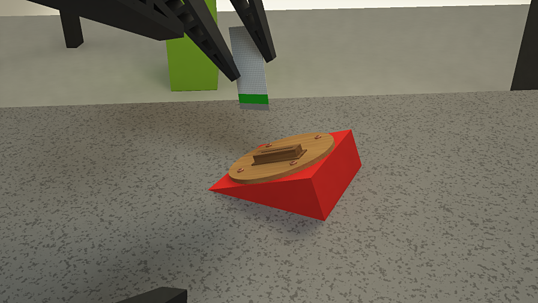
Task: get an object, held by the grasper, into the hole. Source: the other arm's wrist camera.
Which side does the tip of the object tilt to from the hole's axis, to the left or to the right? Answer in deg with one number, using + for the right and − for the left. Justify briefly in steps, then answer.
Tip at [254, 109]
50 mm back along its center line: [243, 27]
If it were straight, that would be at [227, 31]
The difference has a component of 16.6 px to the right
At about 1.69 px/mm, that's 16.6 / 1.69 = 9.8 mm
Its back end leans asin(9.8 / 50) = 11° that way, so its tip points to the left
=> -11
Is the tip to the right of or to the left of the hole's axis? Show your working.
Tip at [254, 109], hole at [276, 149]
Gap along the axis ≈ 29.4 mm
Pushed straight in, it lands at [269, 152]
Its miss has a component of 6.9 px to the left
Scale that way ≈ 1.56 px/mm
Offset = 6.9 / 1.56 = 4.4 mm
=> left
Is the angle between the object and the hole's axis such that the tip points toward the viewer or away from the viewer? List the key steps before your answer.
If it were straight, the object would be seen about 79° from end-on
It's seen about 77° from end-on
Its back end leans 79 - 77 = 2° toward the viewer, so its tip points away from the viewer
=> away
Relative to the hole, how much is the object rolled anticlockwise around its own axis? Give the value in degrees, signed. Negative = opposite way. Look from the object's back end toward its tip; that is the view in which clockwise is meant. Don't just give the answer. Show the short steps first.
Across its tip, its midline runs from [241, 109] to [268, 110]
Matched to the hole, that would run from [239, 109] to [270, 109]
So it's rolled about 9° clockwise
=> -9
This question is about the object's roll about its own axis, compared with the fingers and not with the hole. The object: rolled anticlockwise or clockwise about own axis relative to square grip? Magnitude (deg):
clockwise, 22°
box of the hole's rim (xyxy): [260, 146, 292, 152]
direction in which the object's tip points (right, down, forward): [0.13, 0.94, 0.31]
